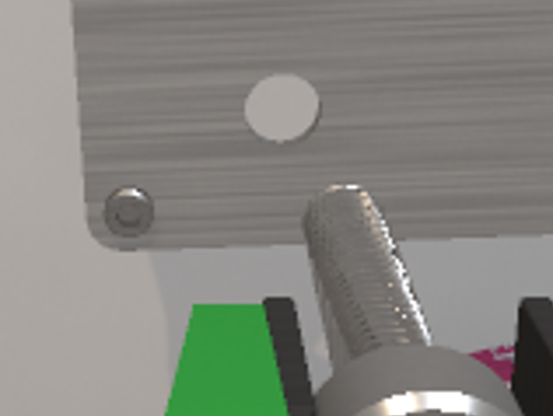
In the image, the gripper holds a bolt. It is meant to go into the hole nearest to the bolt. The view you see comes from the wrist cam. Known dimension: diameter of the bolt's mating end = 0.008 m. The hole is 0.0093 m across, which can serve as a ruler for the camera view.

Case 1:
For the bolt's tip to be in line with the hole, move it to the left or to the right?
Left
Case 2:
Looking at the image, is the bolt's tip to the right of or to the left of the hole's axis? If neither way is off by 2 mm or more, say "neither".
Right
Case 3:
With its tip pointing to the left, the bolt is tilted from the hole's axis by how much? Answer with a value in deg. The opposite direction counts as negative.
0
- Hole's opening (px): [282, 111]
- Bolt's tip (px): [343, 221]
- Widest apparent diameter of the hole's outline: 76 px
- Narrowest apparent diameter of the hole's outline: 72 px
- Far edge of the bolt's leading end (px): [353, 256]
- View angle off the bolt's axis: 20°
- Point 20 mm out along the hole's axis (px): [295, 161]
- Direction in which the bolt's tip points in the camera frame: [0.01, -0.38, 0.92]
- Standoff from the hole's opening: 41.3 mm
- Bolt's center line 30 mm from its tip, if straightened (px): [385, 355]
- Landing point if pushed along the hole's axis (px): [306, 105]
